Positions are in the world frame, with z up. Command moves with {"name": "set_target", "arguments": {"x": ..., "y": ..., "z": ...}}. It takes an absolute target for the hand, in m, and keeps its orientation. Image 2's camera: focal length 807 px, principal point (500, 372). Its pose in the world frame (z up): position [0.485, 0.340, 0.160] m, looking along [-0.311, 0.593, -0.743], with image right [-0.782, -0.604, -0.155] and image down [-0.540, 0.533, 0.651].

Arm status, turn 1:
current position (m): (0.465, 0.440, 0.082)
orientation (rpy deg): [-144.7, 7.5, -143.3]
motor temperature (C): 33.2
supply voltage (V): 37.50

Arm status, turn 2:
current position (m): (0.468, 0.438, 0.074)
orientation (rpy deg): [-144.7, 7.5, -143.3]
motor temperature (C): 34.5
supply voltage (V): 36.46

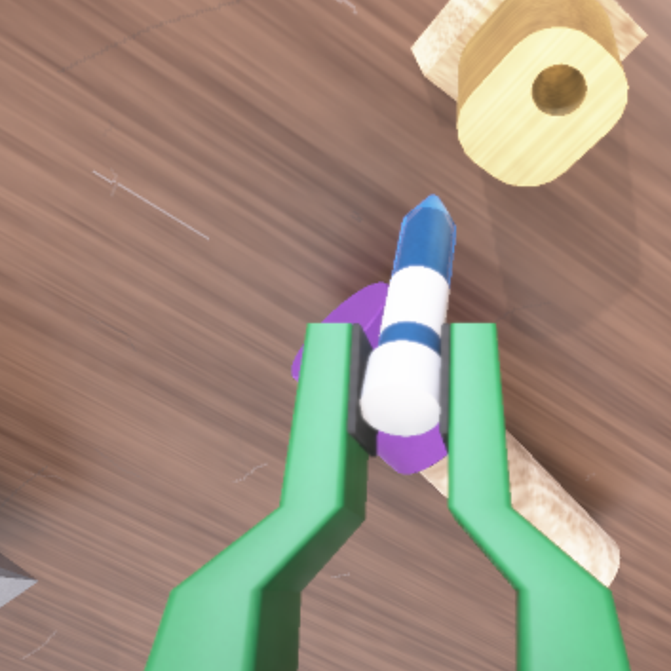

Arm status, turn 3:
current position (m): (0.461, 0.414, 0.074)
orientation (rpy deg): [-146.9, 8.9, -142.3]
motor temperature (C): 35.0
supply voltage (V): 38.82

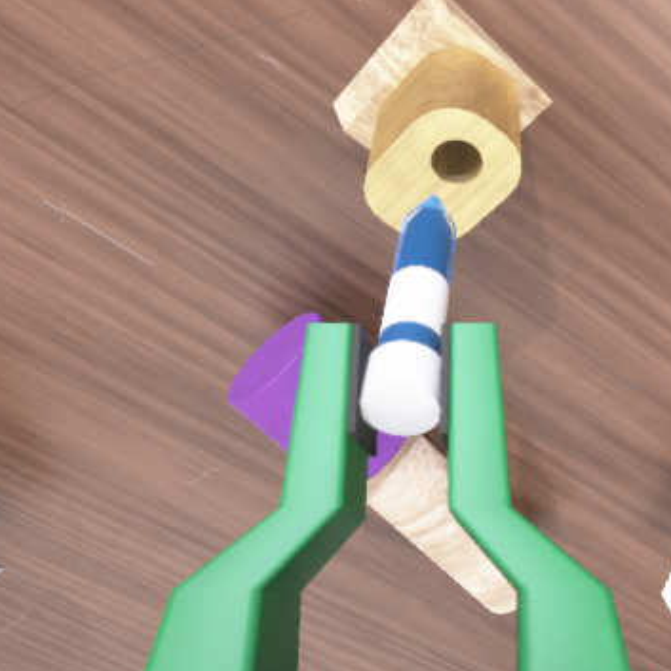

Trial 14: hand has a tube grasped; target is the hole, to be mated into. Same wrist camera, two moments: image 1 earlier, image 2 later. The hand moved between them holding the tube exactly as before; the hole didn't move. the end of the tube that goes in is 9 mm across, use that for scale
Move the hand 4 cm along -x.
{"name": "set_target", "arguments": {"x": 0.421, "y": 0.414, "z": 0.074}}

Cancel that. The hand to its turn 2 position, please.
{"name": "set_target", "arguments": {"x": 0.468, "y": 0.438, "z": 0.074}}

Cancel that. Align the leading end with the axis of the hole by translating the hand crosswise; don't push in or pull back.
{"name": "set_target", "arguments": {"x": 0.457, "y": 0.414, "z": 0.073}}

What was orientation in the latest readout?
[-146.9, 8.9, -142.3]
